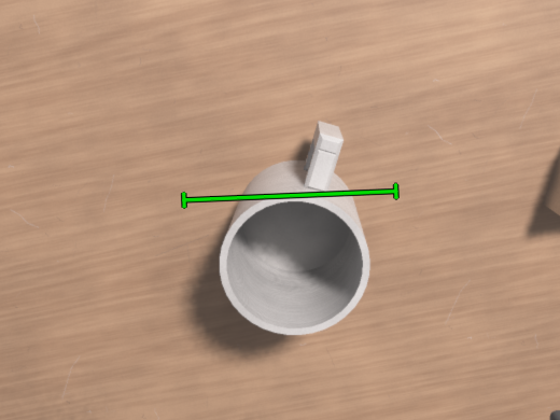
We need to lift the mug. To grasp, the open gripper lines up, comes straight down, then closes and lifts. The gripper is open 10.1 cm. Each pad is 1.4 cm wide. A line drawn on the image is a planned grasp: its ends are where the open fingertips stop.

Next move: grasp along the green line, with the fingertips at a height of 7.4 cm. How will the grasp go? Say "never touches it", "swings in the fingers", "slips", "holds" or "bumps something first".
slips
